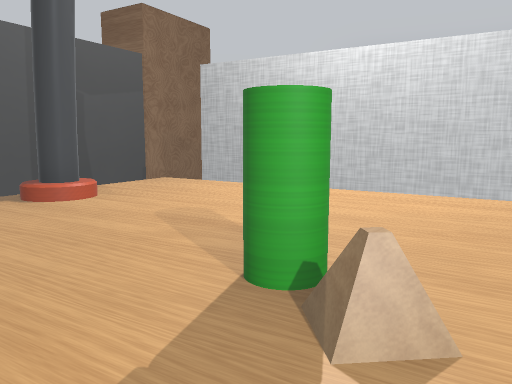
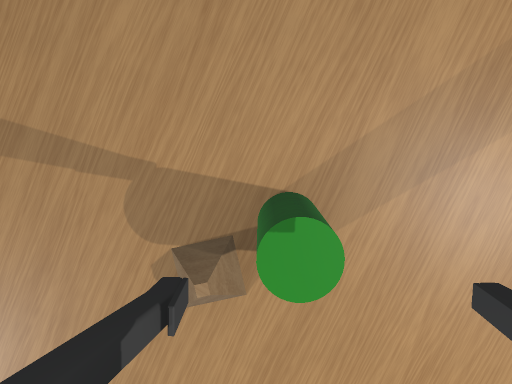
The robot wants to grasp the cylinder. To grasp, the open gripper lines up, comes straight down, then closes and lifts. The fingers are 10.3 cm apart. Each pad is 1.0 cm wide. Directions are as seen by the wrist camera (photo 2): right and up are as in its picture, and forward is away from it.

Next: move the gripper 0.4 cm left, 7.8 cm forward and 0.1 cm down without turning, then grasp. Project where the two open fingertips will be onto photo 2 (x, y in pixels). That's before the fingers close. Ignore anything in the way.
(203, 261) and (395, 264)

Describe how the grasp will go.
It's held firmly, and lifts cleanly.

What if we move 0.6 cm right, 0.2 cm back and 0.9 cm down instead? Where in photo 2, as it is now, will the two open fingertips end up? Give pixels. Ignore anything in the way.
(204, 315) and (491, 320)

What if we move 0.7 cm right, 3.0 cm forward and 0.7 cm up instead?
(214, 258) and (454, 262)

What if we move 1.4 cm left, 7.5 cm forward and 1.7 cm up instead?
(183, 227) and (378, 230)
